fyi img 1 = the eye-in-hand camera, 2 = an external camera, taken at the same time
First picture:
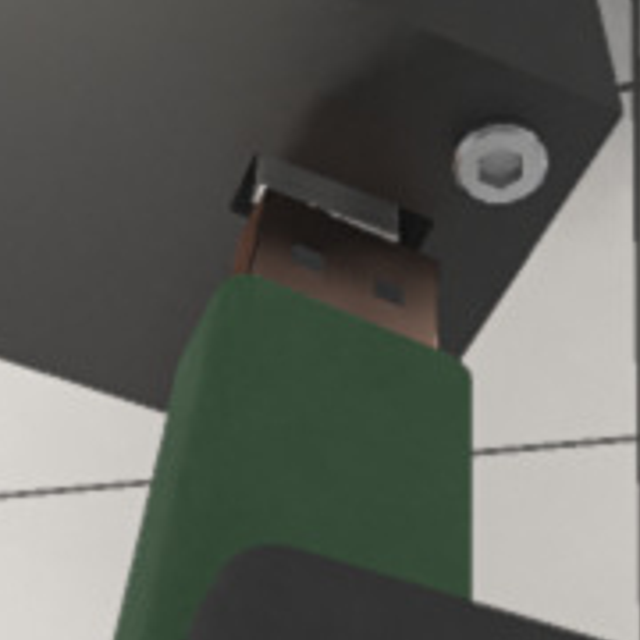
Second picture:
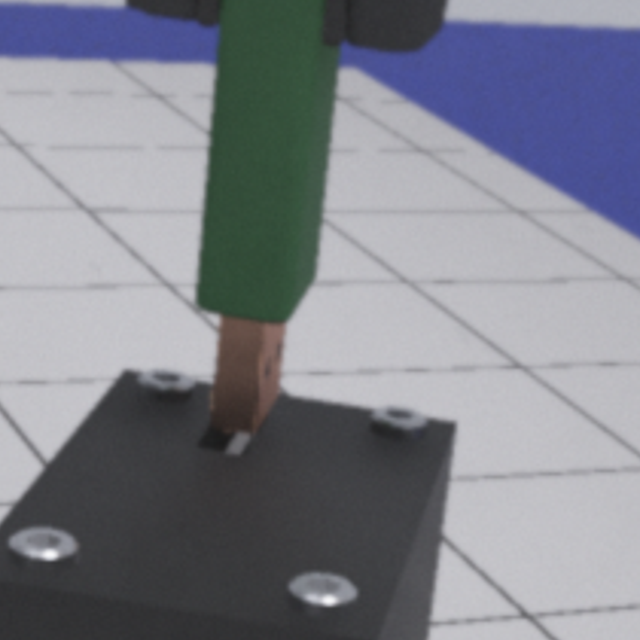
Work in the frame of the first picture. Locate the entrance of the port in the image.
(332, 215)
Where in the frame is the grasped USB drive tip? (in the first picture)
(339, 248)
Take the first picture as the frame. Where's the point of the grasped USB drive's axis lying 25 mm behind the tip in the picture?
(304, 535)
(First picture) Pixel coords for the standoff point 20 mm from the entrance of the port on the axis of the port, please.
(321, 431)
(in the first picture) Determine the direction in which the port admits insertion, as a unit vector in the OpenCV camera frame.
[0.03, -0.68, 0.73]
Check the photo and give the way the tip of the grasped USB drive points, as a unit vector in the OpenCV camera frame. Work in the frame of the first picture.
[0.08, -0.67, 0.74]
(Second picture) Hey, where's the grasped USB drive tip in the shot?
(245, 410)
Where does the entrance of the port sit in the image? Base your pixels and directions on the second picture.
(232, 430)
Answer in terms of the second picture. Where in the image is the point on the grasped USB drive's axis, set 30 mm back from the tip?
(274, 113)
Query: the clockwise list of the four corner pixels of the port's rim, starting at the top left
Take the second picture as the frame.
(221, 406), (269, 414), (244, 455), (194, 447)
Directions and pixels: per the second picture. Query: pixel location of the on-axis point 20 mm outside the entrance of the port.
(253, 233)
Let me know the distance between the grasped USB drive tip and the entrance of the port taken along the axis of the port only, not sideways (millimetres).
2 mm
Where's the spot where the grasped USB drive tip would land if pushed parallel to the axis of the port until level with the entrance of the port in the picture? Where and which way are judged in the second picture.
(243, 428)
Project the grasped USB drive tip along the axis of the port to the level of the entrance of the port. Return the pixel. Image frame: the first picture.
(340, 230)
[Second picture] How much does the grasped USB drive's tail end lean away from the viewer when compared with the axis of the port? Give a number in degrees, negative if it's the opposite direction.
-3
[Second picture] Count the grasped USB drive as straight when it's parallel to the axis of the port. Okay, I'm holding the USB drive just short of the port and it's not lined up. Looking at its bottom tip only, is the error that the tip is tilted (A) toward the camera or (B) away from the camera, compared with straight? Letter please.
B
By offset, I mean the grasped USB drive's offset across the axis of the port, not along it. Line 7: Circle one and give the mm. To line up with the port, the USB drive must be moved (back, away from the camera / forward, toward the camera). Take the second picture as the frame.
Forward, toward the camera, 1 mm
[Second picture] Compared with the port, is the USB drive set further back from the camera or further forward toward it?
Further back
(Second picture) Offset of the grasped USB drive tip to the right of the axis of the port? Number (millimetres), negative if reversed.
1
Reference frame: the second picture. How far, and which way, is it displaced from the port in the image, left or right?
1 mm right
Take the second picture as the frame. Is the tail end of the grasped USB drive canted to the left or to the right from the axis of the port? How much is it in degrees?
0°
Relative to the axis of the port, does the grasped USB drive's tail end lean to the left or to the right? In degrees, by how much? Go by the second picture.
0°
